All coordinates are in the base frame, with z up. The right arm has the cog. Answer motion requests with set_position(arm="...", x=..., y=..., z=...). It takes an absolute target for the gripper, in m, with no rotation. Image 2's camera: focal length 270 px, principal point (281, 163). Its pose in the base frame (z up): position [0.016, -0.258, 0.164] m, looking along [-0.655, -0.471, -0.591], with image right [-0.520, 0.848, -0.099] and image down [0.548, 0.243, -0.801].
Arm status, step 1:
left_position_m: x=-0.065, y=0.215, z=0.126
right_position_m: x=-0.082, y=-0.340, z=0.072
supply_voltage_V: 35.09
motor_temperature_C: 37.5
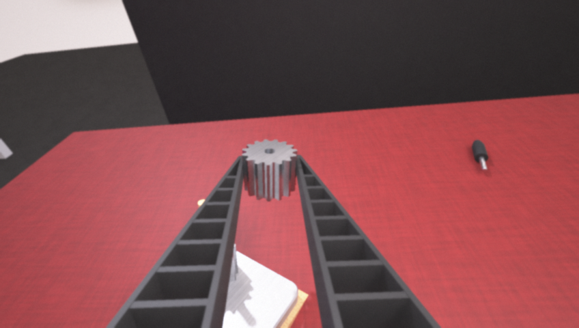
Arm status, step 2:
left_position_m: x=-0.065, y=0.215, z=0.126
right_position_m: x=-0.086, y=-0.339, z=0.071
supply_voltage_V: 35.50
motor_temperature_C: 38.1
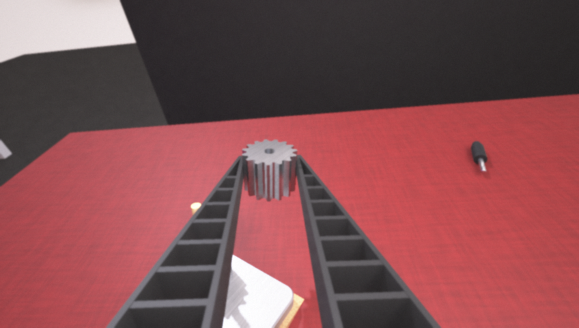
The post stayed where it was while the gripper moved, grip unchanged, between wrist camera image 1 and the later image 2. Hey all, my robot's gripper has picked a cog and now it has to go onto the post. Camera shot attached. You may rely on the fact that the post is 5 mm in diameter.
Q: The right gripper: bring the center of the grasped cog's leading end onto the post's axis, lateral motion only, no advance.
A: set_position(arm="right", x=-0.051, y=-0.362, z=0.078)

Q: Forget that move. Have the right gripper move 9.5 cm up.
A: set_position(arm="right", x=-0.086, y=-0.339, z=0.166)
